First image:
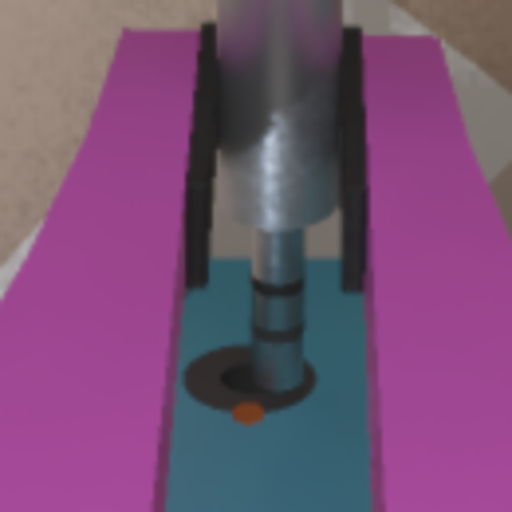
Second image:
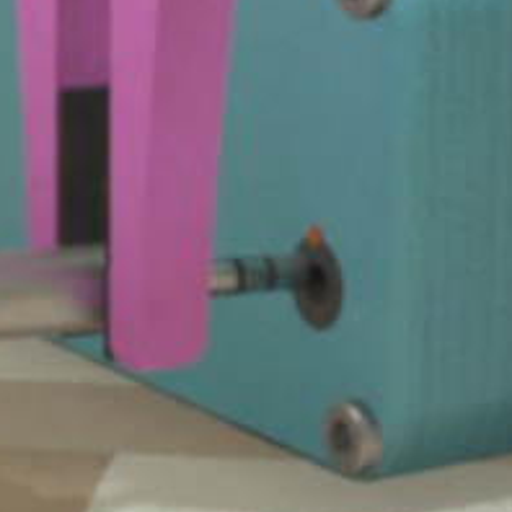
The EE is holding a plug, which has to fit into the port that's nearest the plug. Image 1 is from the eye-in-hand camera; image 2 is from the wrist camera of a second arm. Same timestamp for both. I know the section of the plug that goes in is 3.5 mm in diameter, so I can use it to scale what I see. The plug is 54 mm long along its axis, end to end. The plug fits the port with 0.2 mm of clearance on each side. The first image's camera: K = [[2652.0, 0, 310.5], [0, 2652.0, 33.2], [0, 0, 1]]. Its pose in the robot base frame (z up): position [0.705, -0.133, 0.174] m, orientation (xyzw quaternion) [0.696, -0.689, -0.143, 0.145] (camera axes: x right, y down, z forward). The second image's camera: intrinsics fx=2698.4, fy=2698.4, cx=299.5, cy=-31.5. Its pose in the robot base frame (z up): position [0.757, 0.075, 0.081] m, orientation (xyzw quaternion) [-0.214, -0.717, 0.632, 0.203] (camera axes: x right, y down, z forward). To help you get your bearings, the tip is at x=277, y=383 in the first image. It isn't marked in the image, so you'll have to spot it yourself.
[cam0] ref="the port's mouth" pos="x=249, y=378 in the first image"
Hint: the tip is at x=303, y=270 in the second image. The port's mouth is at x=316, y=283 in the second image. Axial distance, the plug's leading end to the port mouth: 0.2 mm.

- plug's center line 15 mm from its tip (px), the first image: x=278, y=186
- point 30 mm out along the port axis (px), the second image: x=37, y=322
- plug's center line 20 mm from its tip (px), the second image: x=122, y=285
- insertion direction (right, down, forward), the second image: [0.83, -0.05, 0.56]
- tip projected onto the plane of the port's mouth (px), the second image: x=305, y=270
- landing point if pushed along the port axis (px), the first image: x=277, y=385

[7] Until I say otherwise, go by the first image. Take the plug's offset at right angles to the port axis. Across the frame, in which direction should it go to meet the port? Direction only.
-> left

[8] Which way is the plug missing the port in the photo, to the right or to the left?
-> It's missing it to the right.

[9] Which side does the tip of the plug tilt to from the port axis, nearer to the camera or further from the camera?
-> further

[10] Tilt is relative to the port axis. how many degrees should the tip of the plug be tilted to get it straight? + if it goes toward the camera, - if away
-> +3°

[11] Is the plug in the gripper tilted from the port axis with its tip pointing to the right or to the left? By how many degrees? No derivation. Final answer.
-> 0°

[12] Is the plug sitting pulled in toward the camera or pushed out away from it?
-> Pulled in toward the camera, 1 mm.

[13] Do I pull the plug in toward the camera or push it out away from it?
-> Push it out away from the camera, 1 mm.

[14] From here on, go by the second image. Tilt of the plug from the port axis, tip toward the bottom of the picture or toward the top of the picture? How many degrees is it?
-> 3° down

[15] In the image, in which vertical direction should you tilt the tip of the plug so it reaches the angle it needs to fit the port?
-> Up

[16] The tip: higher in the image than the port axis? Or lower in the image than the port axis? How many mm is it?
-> 1 mm higher
